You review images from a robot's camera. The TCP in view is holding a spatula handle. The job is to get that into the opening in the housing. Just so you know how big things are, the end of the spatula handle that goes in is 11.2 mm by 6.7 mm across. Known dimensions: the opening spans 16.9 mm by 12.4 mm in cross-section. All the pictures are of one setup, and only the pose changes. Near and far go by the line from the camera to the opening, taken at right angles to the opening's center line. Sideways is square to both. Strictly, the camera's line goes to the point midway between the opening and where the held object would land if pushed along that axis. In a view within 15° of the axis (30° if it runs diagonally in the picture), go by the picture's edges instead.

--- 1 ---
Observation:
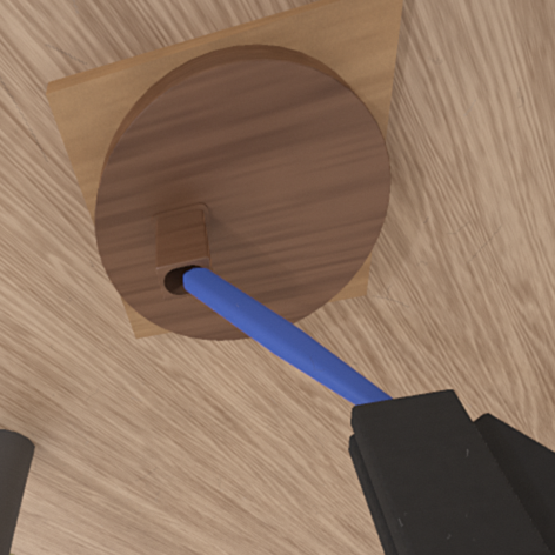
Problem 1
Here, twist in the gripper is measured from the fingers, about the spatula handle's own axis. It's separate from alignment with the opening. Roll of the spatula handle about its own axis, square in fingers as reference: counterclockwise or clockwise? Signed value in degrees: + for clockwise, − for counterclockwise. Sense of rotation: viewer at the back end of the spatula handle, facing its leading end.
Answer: 5
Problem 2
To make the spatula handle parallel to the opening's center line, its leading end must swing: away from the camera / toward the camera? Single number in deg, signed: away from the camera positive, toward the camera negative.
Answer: -3
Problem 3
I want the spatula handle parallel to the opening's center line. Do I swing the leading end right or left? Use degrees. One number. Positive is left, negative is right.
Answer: -33
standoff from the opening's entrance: 2 mm

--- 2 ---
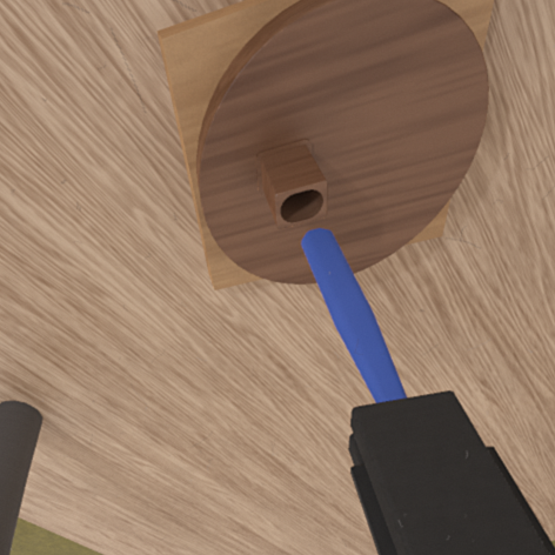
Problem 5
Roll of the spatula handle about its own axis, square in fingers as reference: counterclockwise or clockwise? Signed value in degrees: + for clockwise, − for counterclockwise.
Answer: 0
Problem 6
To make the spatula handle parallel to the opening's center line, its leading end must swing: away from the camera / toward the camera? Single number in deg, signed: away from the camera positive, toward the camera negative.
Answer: 0
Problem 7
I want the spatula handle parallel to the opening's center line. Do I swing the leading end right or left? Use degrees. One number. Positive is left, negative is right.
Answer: 0
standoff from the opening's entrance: 22 mm

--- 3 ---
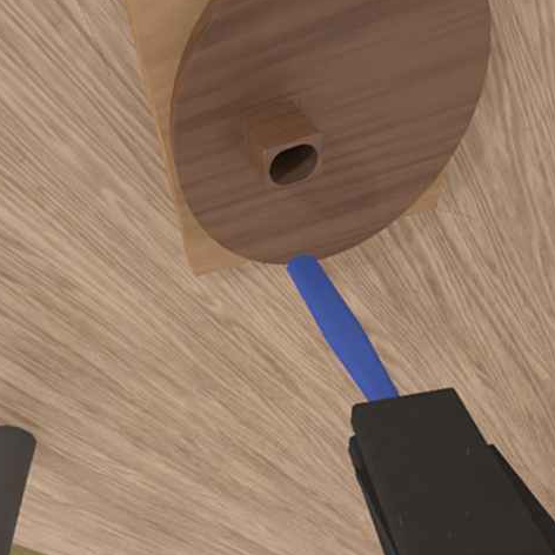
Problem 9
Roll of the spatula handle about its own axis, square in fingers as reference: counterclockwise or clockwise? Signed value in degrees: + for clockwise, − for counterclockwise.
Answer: 2
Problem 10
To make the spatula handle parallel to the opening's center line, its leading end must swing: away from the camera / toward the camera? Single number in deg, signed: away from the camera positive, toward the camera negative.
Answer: -5
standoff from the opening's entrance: 10 mm

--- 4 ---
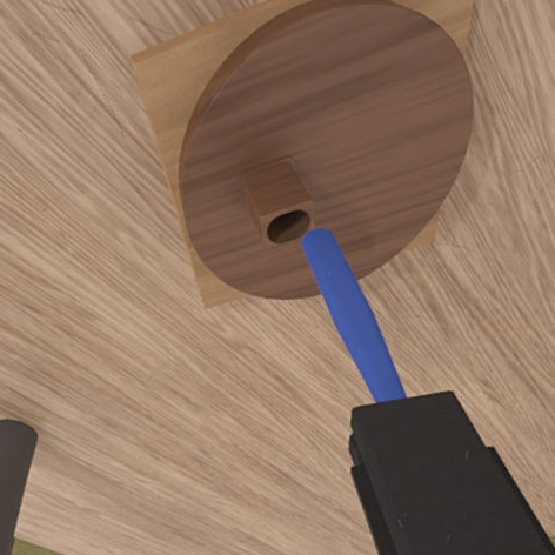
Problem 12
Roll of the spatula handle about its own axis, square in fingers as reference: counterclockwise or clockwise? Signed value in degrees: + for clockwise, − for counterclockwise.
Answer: 0
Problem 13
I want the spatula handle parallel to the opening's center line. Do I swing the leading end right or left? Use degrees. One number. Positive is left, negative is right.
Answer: 2
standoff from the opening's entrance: 11 mm

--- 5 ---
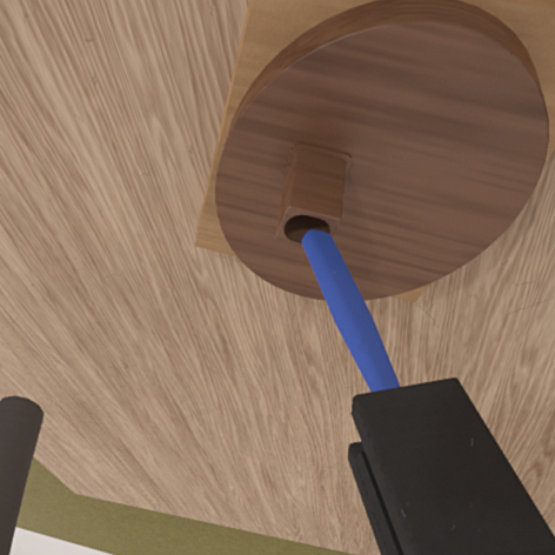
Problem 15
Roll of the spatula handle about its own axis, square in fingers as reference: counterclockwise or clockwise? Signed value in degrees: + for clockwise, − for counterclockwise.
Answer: 25
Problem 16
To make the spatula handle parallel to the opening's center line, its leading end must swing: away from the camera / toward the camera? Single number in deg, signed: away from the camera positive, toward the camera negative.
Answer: -9
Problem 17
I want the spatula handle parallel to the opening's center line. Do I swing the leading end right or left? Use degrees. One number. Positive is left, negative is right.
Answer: -16
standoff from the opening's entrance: 2 mm

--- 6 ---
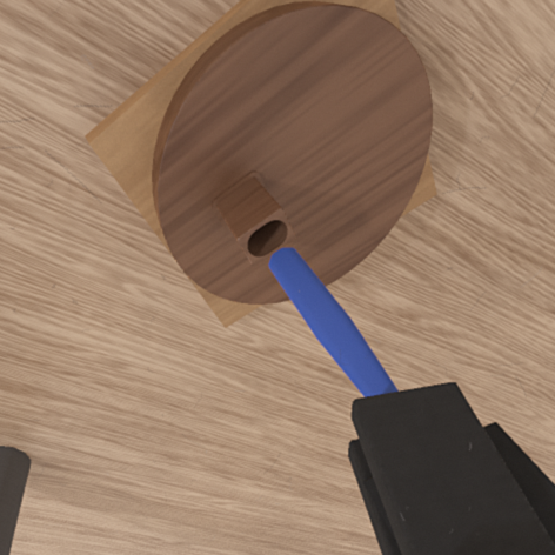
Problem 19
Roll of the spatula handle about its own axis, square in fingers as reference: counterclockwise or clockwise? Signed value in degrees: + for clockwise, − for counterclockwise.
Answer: -19
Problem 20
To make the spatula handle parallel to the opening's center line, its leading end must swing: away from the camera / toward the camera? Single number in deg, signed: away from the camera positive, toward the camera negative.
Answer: 0
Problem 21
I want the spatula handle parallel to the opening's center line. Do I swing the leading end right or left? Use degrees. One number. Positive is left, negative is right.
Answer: 0
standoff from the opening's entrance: 12 mm

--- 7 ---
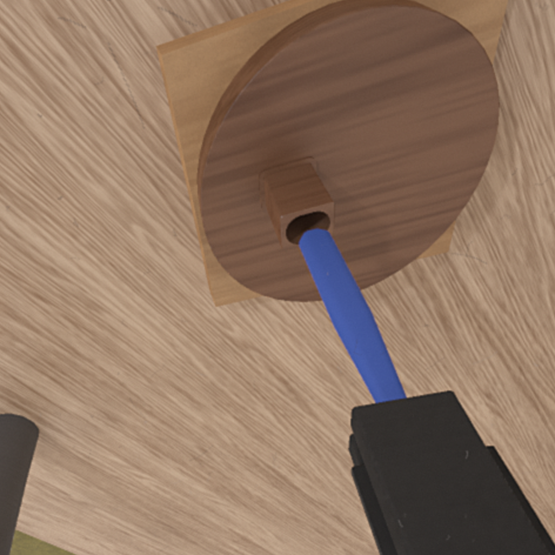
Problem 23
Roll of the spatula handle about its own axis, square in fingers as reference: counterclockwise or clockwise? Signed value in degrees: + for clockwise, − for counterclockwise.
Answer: 0
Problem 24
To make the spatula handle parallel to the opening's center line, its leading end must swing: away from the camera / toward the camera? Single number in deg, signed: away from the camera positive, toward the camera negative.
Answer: 0
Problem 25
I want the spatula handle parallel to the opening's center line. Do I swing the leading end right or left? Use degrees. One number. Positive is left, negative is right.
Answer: 0
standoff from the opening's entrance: 9 mm

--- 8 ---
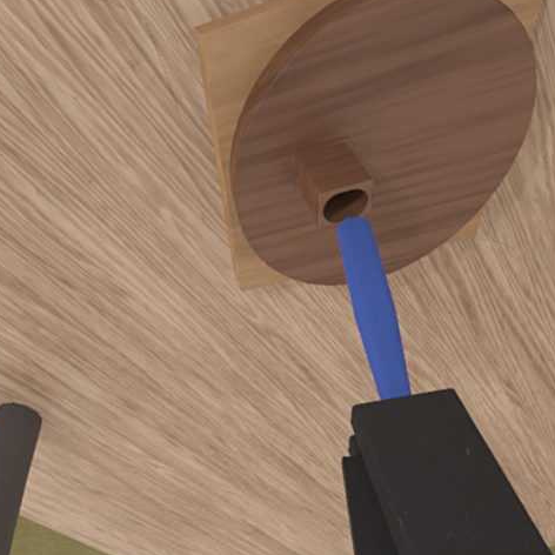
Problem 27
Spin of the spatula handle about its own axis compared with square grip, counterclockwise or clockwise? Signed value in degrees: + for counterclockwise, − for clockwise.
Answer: -5
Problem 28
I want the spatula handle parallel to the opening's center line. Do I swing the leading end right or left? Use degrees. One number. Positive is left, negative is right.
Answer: 8
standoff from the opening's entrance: 19 mm
